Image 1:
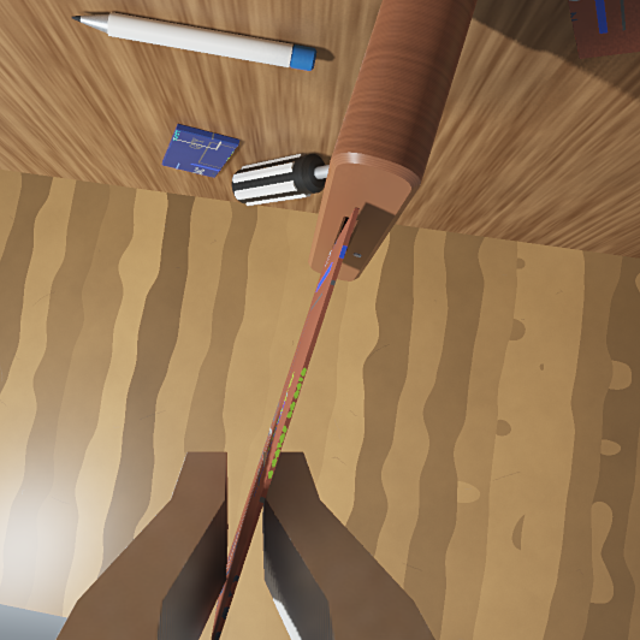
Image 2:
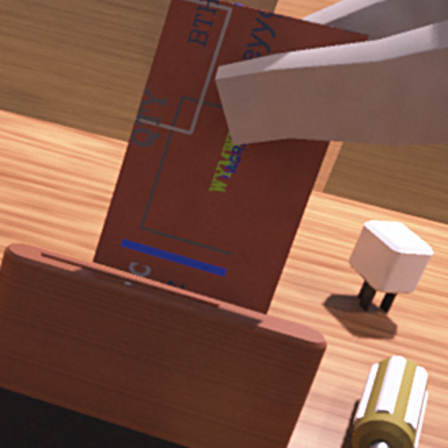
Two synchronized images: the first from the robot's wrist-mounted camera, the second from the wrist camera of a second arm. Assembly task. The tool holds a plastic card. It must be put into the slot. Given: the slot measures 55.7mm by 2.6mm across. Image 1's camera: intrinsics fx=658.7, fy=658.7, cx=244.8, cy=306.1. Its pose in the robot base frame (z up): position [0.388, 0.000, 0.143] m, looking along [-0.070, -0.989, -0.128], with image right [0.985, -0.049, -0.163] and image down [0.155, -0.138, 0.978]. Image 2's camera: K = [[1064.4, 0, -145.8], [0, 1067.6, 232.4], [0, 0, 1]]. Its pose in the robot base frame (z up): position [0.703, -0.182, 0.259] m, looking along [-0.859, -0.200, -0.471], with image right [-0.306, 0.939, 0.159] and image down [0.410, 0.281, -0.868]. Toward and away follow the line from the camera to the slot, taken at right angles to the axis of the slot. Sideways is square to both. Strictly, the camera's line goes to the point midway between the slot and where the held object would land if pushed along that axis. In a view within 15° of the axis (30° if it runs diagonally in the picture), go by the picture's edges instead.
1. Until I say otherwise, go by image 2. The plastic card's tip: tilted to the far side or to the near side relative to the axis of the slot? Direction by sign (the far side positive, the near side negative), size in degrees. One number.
0
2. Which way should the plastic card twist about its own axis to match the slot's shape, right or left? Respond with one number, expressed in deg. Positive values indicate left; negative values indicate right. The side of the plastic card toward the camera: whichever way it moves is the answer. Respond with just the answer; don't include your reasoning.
-2
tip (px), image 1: (339, 239)
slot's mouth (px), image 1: (339, 248)
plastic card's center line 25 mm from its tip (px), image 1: (305, 342)
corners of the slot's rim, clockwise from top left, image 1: (346, 217), (358, 221), (335, 271), (326, 268)
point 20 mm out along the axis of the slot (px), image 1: (315, 323)
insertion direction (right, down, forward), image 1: [0.31, -0.94, 0.12]
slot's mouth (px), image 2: (128, 279)
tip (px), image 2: (177, 287)
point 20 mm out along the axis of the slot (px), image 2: (147, 220)
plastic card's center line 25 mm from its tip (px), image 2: (202, 212)
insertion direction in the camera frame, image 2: [-0.20, 0.92, 0.33]
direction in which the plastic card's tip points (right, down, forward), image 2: [-0.20, 0.92, 0.33]
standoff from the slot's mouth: 1.6 mm
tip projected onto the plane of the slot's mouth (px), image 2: (176, 292)
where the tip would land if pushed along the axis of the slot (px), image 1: (341, 232)
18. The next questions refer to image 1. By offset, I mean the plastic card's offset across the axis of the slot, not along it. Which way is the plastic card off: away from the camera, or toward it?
toward
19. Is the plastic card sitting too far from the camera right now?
No
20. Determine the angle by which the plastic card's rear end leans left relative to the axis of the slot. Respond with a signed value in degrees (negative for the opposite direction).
0
